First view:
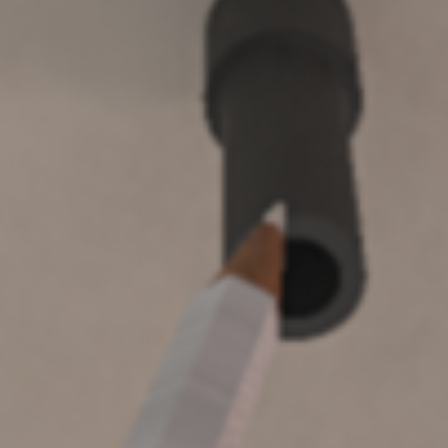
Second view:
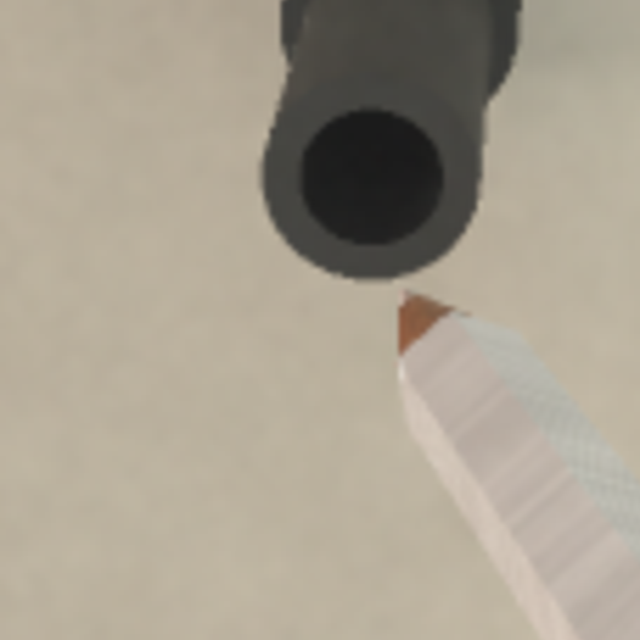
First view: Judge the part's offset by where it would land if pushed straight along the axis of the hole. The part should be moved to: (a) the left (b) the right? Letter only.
b
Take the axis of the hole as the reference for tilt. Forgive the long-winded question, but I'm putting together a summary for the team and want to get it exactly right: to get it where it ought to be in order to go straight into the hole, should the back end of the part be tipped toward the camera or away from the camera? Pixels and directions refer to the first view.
Toward
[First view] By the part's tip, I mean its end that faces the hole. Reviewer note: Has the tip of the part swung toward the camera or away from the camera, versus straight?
The tip has swung 1.6° toward the camera.
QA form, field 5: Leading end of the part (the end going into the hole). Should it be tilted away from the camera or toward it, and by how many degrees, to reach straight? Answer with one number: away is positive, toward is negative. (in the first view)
1.6°
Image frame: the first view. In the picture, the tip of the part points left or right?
right
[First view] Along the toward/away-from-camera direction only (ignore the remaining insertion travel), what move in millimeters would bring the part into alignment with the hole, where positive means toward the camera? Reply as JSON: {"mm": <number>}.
{"mm": -8}
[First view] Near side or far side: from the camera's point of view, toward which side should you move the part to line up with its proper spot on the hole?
Far side
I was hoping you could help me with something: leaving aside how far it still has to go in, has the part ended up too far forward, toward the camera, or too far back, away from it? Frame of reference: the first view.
forward
